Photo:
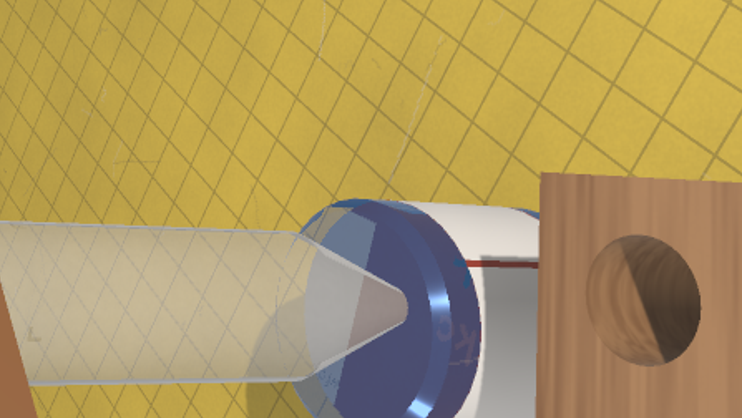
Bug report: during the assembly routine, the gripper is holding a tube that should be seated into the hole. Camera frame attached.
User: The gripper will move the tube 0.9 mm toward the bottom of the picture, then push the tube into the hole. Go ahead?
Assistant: Not yet. That move goes the wrong way. Swing the tube's rear end 7.9° nearer to the camera, pivoting on its tip. Shift the tube 0.9 mm toward the top of the picture. Then slide it straight in.
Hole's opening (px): [640, 299]
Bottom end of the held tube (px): [396, 306]
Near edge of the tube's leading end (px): [407, 306]
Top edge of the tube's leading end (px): [395, 288]
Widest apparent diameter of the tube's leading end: 36 px
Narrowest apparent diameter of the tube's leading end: 22 px
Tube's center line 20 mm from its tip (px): [235, 304]
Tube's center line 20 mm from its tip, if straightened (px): [252, 306]
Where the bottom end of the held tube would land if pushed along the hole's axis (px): [644, 307]
